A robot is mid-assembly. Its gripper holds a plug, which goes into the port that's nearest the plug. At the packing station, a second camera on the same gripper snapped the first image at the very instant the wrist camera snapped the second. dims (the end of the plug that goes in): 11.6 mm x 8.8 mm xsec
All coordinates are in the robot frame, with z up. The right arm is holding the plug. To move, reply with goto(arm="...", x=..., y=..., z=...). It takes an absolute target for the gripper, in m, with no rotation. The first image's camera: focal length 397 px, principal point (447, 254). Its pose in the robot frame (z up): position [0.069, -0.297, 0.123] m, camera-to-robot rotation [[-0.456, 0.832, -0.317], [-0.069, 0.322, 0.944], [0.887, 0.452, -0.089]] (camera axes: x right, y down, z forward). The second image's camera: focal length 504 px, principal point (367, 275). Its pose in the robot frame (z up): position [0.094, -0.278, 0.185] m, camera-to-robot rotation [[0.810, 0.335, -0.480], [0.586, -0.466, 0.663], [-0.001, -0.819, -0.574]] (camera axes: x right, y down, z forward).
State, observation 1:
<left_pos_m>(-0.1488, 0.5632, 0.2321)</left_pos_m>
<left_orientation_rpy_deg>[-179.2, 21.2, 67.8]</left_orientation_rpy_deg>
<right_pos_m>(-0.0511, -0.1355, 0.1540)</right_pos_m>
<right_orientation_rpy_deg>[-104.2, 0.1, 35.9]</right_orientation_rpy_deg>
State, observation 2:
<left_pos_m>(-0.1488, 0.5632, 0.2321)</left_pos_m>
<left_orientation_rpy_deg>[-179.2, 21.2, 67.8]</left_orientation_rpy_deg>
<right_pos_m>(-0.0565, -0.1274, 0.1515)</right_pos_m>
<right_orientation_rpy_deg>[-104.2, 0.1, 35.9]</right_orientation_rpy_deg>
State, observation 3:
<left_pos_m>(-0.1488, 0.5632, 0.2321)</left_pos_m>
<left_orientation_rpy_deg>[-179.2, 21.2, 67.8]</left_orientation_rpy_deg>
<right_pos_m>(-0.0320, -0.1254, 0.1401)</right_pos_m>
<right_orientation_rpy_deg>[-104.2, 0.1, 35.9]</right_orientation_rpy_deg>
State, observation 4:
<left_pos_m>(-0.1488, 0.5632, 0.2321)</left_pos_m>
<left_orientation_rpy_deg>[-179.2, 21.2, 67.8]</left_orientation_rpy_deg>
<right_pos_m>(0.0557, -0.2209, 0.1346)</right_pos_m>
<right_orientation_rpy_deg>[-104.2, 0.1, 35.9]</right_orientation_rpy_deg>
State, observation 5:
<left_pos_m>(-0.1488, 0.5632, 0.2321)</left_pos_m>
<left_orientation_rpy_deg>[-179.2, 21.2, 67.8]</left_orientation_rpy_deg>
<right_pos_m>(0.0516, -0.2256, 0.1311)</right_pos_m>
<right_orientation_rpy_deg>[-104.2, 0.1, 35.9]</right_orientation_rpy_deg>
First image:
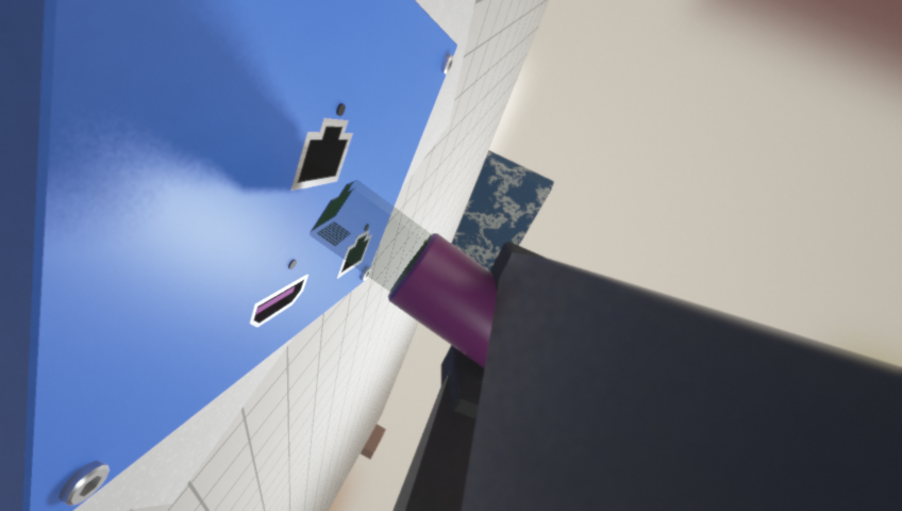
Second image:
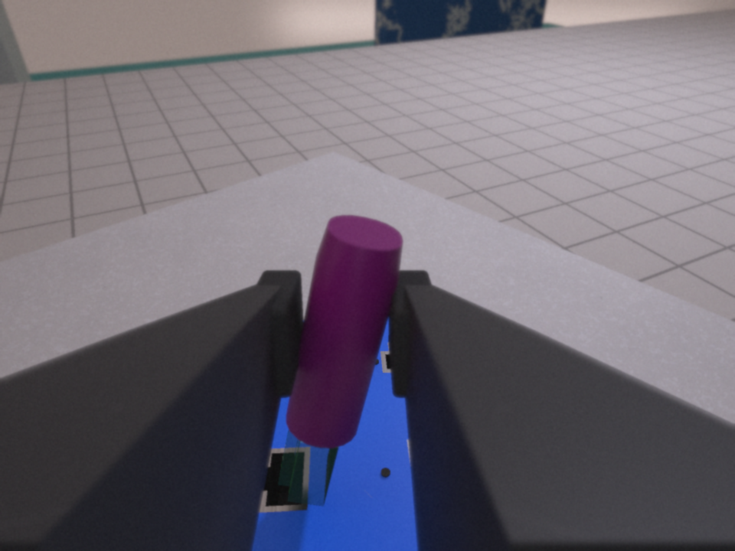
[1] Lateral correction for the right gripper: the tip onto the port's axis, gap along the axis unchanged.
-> goto(arm="right", x=0.0447, y=-0.2253, z=0.1311)

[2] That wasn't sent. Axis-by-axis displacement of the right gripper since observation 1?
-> (0.1027, -0.0901, -0.0229)

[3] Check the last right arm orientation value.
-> [-104.2, 0.1, 35.9]

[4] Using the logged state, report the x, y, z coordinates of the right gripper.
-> (0.0516, -0.2256, 0.1311)
